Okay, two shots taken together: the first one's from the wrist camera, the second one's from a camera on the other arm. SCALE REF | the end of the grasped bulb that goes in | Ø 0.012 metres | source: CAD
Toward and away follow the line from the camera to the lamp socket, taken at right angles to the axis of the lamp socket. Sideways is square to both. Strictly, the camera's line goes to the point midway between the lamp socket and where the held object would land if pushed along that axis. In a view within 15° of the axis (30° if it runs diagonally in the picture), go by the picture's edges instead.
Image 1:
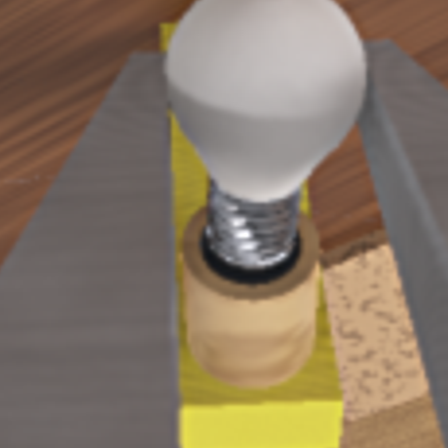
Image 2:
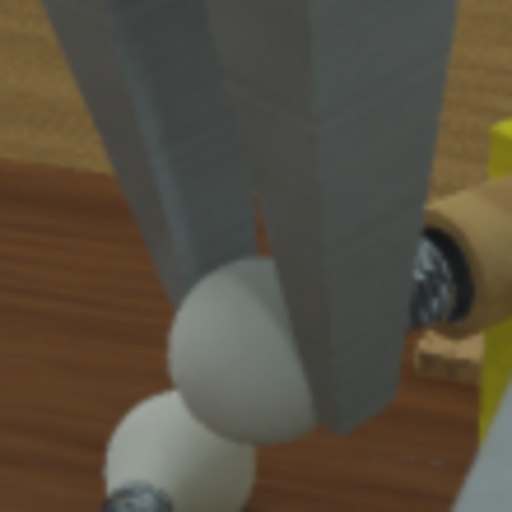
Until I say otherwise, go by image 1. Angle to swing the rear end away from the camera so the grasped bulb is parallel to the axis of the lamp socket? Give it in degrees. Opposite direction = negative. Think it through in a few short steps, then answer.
Leading end at (250, 235)
30 mm back along its center line: (266, 48)
If it were straight, that would be at (250, 60)
The difference has a component of 13.6 px farther from the camera
At about 5.65 px/mm, that's 13.6 / 5.65 = 2.4 mm
Its rear end leans asin(2.4 / 30) = 5° that way, so its leading end points closer to the camera
Answer: -5
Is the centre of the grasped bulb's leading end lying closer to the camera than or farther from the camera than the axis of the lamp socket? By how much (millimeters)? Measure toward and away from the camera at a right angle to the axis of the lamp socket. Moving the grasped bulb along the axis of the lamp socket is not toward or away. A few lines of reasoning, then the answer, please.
Image 1: leading end at (250, 235), lamp socket at (250, 243)
Image 2: leading end at (428, 277), lamp socket at (439, 274)
Let g be the gap along the axis, d the offset away from image 1's camera, and s the offset to the right in image 1
s ≈ 0.0 mm
In image 1 it looks 1.1 mm out along the axis: 0.64 g + 0.77 d = 1.1
In image 2 it looks -0.2 mm across the axis (down is positive): 0.75 d - 0.66 s = -0.2
Solving: g = 2.0 mm, d = -0.3 mm
Answer: 0.3 mm closer
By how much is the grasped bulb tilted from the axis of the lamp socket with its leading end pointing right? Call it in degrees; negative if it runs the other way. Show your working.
Leading end at (250, 235)
30 mm back along its center line: (266, 48)
If it were straight, that would be at (250, 60)
The difference has a component of 16.3 px right
At about 8.84 px/mm, that's 16.3 / 8.84 = 1.8 mm
Its rear end leans asin(1.8 / 30) = 3° that way, so its leading end points left
Answer: -3
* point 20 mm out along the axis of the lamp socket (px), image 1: (250, 135)
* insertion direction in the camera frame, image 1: [0.05, 0.78, 0.62]
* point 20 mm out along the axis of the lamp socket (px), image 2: (321, 323)
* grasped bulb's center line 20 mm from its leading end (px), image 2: (303, 333)
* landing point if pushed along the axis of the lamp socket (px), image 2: (440, 273)
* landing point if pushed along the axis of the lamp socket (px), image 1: (250, 245)
